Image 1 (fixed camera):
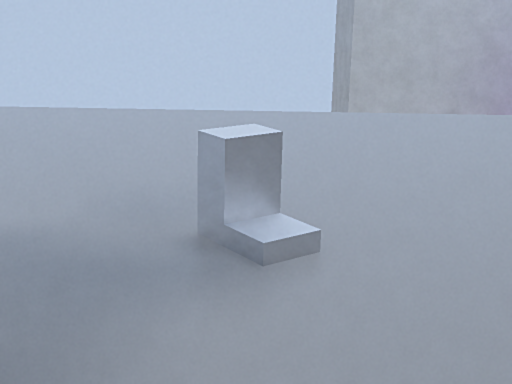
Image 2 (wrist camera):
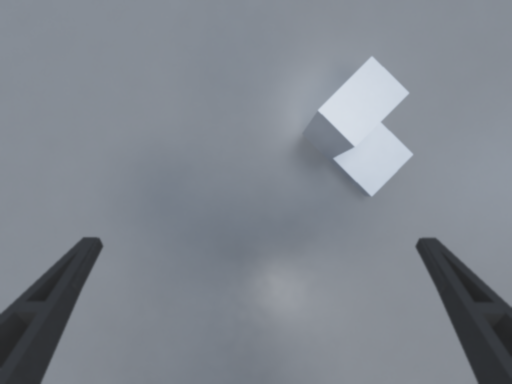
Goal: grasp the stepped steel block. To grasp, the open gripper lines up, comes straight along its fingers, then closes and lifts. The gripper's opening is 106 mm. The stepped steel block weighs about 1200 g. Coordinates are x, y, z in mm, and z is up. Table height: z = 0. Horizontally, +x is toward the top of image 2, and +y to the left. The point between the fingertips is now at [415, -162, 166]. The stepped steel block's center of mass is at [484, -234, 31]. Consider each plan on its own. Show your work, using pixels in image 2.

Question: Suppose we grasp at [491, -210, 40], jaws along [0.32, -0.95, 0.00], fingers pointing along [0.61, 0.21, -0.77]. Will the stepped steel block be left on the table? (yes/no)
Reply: Open fingertips: [255, 137] and [391, 91]
Their height above the table: 40 mm
Way in: clear.
The fingers overlap it by 47 mm from their tips.
Width at the pads: 57 mm
Once gripped, the pads press on it head-on.
Weight: about 1200 g
Center of mass: [352, 126]
The pads can hold that.
Answer: no

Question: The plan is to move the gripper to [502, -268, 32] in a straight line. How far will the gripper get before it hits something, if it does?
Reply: Path of the gripper's tip: [258, 241] to [397, 103]
Height above the table: 166 mm to 32 mm
After 164 mm, a finger hits the stepped steel block at [314, 116].
Answer: About 164 mm

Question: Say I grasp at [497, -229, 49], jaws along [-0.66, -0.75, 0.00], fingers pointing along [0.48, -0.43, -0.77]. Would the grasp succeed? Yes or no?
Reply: Open fingertips: [297, 52] and [409, 151]
Their height above the table: 49 mm
Way in: clear.
The fingers overlap it by 34 mm from their tips.
Width at the pads: 33 mm
Once gripped, the pads press on it head-on.
Weight: about 1200 g
Center of mass: [352, 126]
The pads can hold that.
Answer: Yes

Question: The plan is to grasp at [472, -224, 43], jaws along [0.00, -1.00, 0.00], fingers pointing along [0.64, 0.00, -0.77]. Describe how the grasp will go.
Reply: Open fingertips: [269, 139] and [415, 139]
Their height above the table: 43 mm
Way in: clear.
The fingers overlap it by 18 mm from their tips.
They meet a corner or a slope.
That's too steep for friction to hold.
Answer: It slips out as the fingers close.

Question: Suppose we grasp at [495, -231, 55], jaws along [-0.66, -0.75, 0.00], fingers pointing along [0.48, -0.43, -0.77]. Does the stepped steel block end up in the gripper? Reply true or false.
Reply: Open fingertips: [301, 52] and [416, 153]
Their height above the table: 55 mm
Way in: clear.
The fingers overlap it by 27 mm from their tips.
Width at the pads: 33 mm
Once gripped, the pads press on it head-on.
Weight: about 1200 g
Center of mass: [352, 126]
The pads can hold that.
Answer: true
